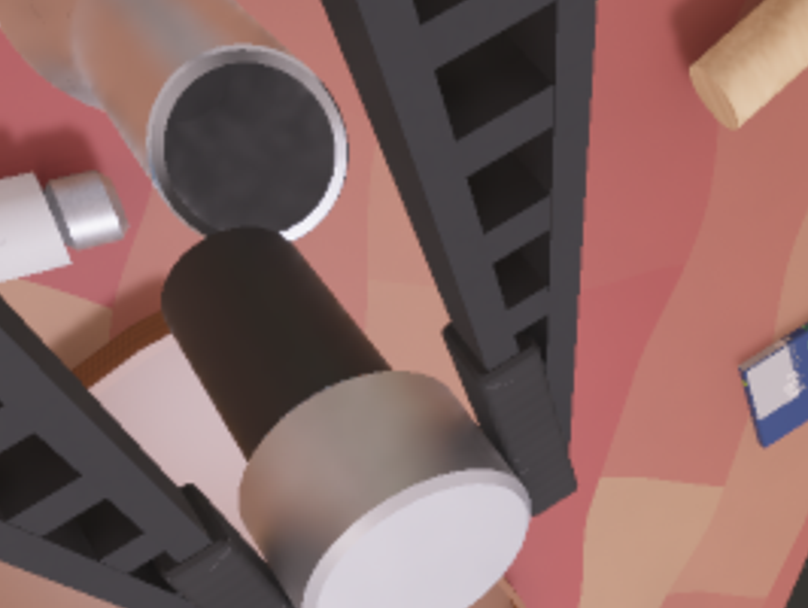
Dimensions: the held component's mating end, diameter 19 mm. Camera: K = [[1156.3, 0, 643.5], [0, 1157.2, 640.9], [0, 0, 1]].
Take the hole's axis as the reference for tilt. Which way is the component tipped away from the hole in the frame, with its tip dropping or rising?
rising

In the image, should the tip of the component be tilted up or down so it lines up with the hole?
down

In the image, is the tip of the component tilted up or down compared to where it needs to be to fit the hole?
up

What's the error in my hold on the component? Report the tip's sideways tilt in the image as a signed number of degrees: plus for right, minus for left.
-6.1°

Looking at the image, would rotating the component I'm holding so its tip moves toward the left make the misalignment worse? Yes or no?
Yes

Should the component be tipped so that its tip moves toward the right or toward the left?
Its tip should move toward the right.

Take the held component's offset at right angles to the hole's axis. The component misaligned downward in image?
Yes

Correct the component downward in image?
No

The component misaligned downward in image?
Yes

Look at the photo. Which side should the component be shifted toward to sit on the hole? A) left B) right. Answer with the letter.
B

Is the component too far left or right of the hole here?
left

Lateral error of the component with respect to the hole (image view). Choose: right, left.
Left
